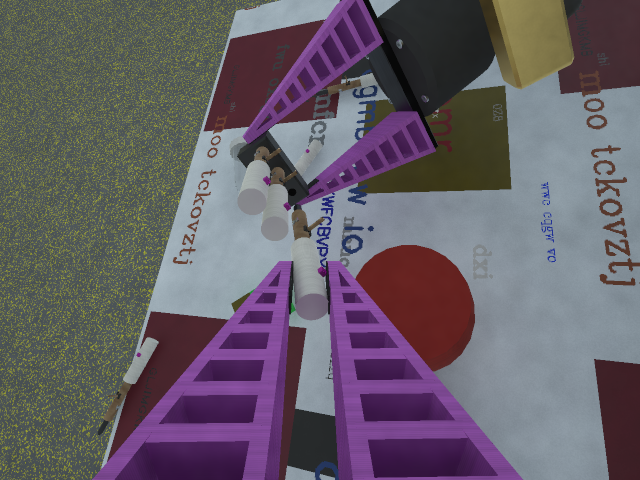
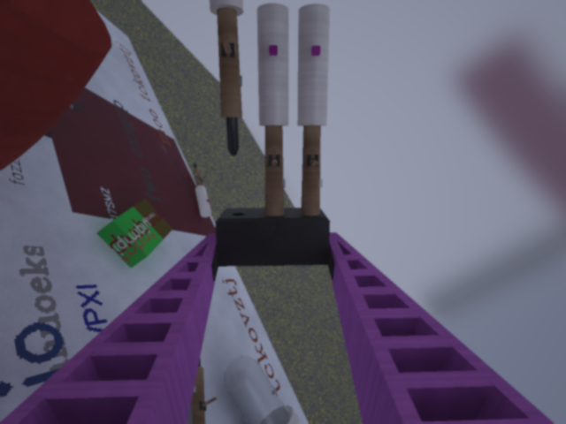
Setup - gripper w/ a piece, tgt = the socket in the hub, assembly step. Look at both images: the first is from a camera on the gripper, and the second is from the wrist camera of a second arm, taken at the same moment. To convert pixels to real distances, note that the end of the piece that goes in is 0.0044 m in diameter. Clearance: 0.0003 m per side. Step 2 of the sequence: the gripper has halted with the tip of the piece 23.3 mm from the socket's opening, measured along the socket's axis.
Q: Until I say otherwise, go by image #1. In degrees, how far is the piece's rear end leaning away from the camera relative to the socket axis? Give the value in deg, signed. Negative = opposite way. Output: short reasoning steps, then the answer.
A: Tip at (297, 206)
50 mm back along its center line: (304, 251)
If it were straight, that would be at (301, 252)
The difference has a component of 0.9 px towards the camera
At about 2.04 px/mm, that's 0.9 / 2.04 = 0.4 mm
Its rear end leans asin(0.4 / 50) = 0° that way
So: 0

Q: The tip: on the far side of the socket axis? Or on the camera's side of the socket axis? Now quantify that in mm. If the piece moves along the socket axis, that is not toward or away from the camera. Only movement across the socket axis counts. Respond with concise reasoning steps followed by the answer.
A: Image #1: tip at (297, 206), socket at (292, 192)
Image #2: tip at (233, 155), socket at (238, 214)
Let g be the gap along the axis, d the offset away from image #1's camera, and s the offset to the right in image #1
s ≈ 2.4 mm
In image #1 it looks 7.6 mm out along the axis: 0.35 g + 0.94 d - 0.01 s = 7.6
In image #2 it looks 22.2 mm out along the axis: 0.97 g + 0.14 d - 0.18 s = 22.2
Solving: g = 23.4 mm, d = -0.6 mm
So: Camera's side, 0.6 mm

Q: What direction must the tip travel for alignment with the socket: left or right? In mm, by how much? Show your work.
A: Tip at (297, 206), socket at (292, 192)
Gap along the axis ≈ 23.3 mm
Pushed straight in, it lands at (296, 191)
Its miss has a component of 3.9 px right
Scale that way ≈ 1.65 px/mm
Offset = 3.9 / 1.65 = 2.4 mm
So: Left, 2.4 mm

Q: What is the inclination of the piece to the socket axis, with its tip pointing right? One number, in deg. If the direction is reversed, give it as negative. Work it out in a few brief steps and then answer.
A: Tip at (297, 206)
50 mm back along its center line: (304, 251)
If it were straight, that would be at (301, 252)
The difference has a component of 3.1 px right
At about 2.37 px/mm, that's 3.1 / 2.37 = 1.3 mm
Its rear end leans asin(1.3 / 50) = 1° that way, so its tip points left
So: -1
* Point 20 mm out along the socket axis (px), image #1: (292, 205)
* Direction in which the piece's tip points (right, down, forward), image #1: [-0.12, -0.47, 0.88]
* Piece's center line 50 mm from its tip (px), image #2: (226, 4)
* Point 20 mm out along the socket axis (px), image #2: (236, 164)
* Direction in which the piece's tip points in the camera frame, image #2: [0.01, 0.97, 0.25]
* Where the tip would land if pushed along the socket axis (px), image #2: (235, 215)

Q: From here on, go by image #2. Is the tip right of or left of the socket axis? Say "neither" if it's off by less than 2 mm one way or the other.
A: neither

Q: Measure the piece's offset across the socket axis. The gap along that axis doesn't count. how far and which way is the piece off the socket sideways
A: 1.0 mm left

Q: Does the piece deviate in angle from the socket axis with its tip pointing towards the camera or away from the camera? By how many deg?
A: Away, 1°
